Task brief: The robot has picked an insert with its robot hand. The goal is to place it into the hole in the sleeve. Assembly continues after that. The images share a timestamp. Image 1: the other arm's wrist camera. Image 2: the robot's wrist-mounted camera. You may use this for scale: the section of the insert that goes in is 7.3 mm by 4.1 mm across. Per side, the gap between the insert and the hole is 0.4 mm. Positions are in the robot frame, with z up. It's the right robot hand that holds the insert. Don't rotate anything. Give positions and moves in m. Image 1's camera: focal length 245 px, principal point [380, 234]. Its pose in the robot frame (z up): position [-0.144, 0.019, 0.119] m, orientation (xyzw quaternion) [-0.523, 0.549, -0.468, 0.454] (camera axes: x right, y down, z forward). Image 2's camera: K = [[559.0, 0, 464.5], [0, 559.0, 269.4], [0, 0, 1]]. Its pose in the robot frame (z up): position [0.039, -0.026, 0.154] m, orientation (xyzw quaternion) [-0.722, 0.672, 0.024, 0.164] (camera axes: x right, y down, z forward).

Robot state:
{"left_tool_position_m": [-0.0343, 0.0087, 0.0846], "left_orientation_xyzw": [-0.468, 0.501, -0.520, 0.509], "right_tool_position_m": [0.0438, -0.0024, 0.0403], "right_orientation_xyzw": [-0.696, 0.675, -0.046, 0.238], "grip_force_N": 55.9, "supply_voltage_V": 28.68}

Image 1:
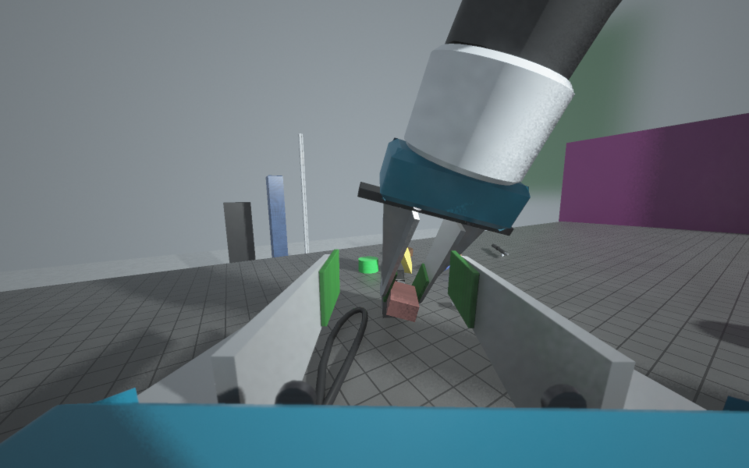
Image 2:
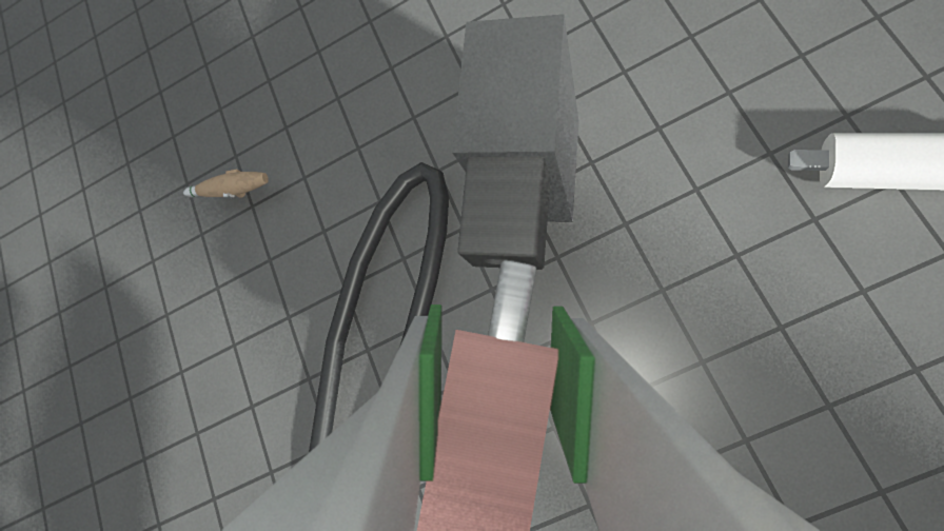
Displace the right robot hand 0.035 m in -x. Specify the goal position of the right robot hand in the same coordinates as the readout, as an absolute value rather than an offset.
[0.0088, -0.0024, 0.0403]
